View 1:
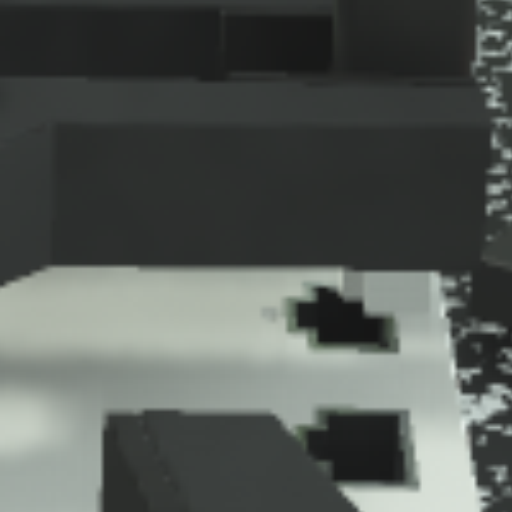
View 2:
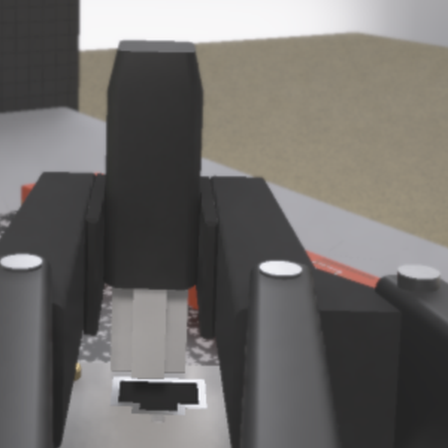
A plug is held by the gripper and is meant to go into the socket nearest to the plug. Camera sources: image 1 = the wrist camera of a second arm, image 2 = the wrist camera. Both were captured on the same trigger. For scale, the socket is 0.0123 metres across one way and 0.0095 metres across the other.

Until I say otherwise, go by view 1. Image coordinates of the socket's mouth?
(350,317)

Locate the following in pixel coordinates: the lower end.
(392,289)

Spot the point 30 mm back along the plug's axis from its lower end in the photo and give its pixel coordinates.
(402,38)

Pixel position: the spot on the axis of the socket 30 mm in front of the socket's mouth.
(364,67)

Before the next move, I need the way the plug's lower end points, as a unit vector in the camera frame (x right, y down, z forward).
[0.07, 0.90, 0.43]

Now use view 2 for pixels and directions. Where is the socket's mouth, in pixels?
(158,392)

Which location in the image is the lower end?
(148,363)

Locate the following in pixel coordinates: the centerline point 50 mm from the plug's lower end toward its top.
(156,52)

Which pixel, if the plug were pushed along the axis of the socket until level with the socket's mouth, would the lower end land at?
(147,379)

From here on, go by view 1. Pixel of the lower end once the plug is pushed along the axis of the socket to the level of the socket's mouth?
(391,310)

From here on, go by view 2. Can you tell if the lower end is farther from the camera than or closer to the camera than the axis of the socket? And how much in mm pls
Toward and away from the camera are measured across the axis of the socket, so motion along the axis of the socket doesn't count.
Farther, 4.5 mm

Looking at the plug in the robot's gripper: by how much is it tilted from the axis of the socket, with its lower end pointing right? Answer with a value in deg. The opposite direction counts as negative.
0

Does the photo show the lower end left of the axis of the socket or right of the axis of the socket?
Left

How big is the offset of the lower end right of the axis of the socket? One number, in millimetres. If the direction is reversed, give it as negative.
-1.8

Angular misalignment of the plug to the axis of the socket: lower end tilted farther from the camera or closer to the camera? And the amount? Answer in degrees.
Farther, 1°

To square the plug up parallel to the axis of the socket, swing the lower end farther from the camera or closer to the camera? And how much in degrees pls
Closer, 1°

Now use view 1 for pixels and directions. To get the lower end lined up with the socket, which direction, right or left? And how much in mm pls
Left, 4.3 mm

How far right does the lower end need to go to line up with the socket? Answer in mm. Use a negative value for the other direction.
-4.3
